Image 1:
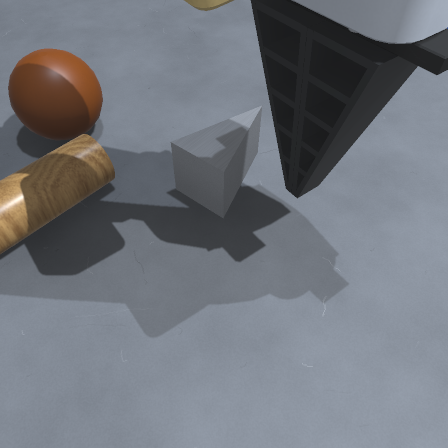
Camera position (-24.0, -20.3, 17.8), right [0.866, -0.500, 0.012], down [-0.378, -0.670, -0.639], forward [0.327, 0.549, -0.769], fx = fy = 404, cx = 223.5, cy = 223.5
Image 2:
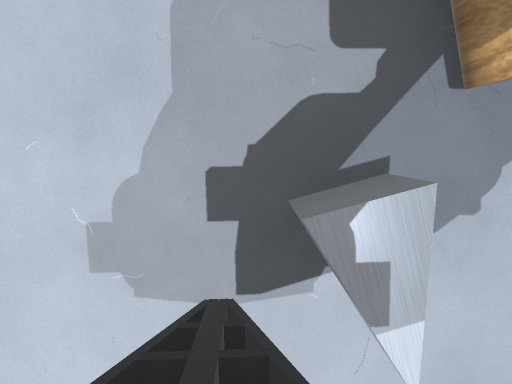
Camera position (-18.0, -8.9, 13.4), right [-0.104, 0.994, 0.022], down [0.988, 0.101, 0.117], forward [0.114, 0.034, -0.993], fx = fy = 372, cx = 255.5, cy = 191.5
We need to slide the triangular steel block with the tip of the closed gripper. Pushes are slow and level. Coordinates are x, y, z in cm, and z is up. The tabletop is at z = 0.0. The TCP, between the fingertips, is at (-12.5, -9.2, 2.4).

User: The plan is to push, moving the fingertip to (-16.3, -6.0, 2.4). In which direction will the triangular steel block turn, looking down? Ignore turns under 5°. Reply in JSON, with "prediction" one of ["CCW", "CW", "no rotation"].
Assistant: {"prediction": "CW"}

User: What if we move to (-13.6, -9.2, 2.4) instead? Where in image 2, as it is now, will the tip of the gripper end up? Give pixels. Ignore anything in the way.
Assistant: (222, 292)
